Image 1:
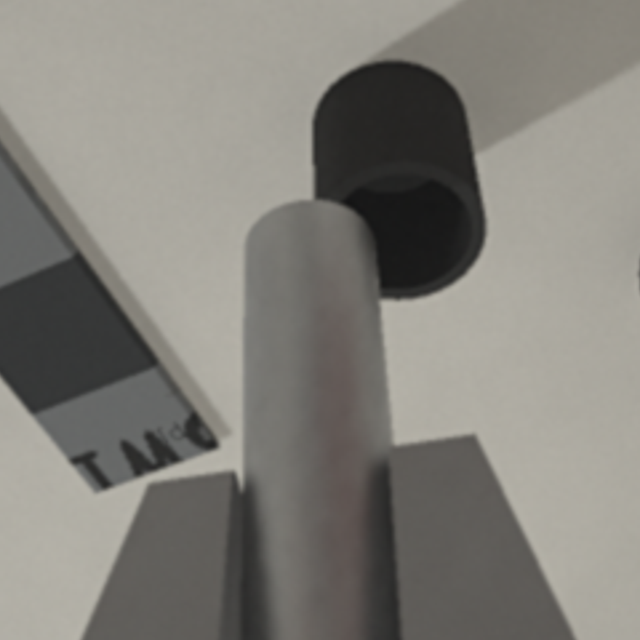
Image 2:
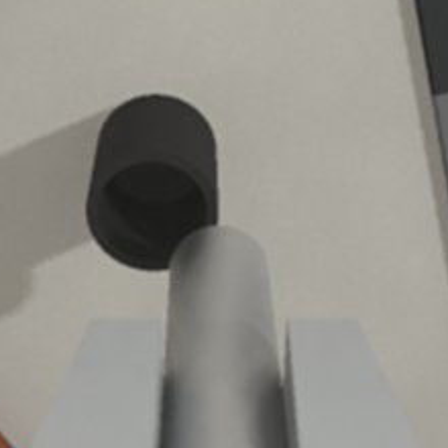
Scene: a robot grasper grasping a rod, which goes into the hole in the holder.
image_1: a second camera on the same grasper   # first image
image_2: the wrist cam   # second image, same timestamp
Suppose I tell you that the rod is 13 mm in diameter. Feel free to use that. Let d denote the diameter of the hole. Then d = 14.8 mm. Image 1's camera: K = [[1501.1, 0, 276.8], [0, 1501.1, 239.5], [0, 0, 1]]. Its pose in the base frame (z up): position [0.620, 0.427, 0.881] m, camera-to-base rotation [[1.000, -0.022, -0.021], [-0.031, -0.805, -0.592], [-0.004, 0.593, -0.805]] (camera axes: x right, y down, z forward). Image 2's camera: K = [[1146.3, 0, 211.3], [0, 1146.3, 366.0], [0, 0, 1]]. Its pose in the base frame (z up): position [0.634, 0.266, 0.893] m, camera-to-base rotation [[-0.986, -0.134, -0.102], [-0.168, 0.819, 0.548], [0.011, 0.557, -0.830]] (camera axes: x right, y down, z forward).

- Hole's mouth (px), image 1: (400, 233)
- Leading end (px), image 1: (309, 251)
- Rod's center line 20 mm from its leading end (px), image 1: (316, 398)
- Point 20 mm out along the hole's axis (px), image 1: (414, 360)
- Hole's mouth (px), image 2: (152, 213)
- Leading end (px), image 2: (219, 271)
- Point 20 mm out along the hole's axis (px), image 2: (147, 288)
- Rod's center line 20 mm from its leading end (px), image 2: (221, 345)
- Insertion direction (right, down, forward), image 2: [-0.01, -0.56, 0.83]
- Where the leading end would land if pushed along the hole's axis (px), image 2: (218, 245)
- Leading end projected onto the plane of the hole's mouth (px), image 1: (308, 209)
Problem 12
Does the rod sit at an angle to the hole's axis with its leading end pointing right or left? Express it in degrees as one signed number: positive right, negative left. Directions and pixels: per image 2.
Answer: 0
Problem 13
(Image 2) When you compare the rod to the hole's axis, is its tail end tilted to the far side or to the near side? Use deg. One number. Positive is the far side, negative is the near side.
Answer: -4
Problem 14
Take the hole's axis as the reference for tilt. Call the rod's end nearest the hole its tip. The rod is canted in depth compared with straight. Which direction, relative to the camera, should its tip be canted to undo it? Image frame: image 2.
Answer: Toward the camera
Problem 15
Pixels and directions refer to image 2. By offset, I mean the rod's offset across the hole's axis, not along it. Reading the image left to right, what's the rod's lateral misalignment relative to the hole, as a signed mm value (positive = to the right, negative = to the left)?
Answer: +9 mm
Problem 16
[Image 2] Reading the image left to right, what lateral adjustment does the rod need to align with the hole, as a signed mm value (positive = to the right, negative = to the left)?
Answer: -9 mm
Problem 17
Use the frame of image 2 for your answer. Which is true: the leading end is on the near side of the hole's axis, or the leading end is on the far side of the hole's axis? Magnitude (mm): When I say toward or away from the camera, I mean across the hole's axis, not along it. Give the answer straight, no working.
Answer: Far side, 5 mm
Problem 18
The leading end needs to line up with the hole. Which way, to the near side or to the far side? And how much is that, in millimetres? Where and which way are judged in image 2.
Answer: Near side, 5 mm
